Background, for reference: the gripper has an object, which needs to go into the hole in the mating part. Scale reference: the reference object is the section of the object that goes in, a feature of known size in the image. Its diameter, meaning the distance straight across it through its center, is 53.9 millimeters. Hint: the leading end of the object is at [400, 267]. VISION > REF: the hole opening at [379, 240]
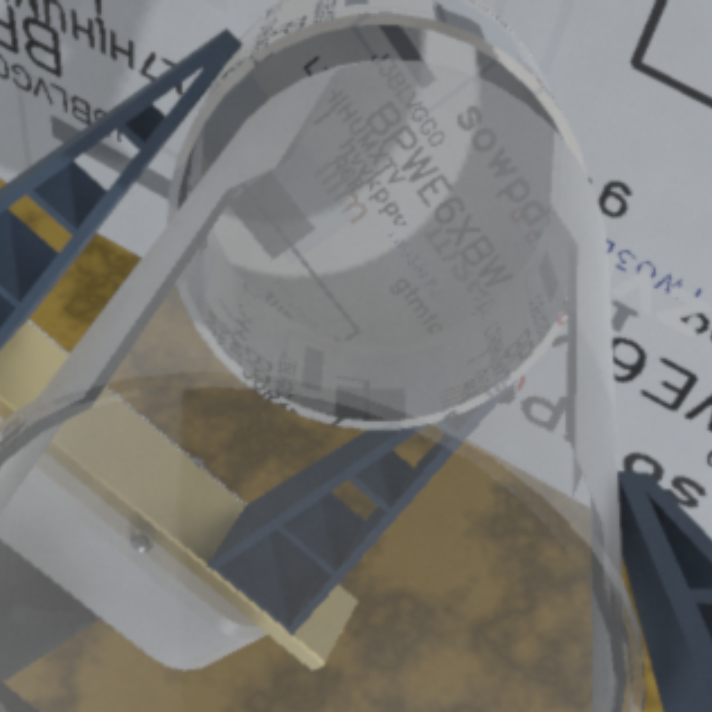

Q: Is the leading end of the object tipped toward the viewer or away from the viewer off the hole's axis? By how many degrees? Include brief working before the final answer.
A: Leading end at [400, 267]
50 mm back along its center line: [329, 497]
If it were straight, that would be at [410, 446]
The difference has a component of 53.6 px away from the viewer
At about 8.77 px/mm, that's 53.6 / 8.77 = 6.1 mm
Its rear end leans asin(6.1 / 50) = 7° that way, so its leading end points toward the viewer
Answer: toward, 7°

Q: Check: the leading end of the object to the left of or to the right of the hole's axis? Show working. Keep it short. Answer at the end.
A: Leading end at [400, 267], hole at [379, 240]
Gap along the axis ≈ 15.6 mm
Pushed straight in, it lands at [398, 228]
Its miss has a component of 19.2 px to the right
Scale that way ≈ 6.99 px/mm
Offset = 19.2 / 6.99 = 2.7 mm
Answer: right

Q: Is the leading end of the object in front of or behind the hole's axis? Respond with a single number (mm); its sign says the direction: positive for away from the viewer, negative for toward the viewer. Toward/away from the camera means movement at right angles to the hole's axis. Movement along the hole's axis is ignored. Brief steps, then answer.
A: Leading end at [400, 267], hole at [379, 240]
Gap along the axis ≈ 15.6 mm
Pushed straight in, it lands at [398, 228]
Its miss has a component of 11.1 px toward the viewer
Scale that way ≈ 6.83 px/mm
Offset = 11.1 / 6.83 = 1.6 mm
Answer: -1.6

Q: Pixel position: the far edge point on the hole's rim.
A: [386, 421]

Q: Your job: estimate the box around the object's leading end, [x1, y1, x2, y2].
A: [202, 60, 605, 434]

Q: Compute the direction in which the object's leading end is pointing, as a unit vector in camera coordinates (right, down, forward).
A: [0.16, -0.63, 0.76]

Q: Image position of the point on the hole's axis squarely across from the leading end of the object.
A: [380, 279]
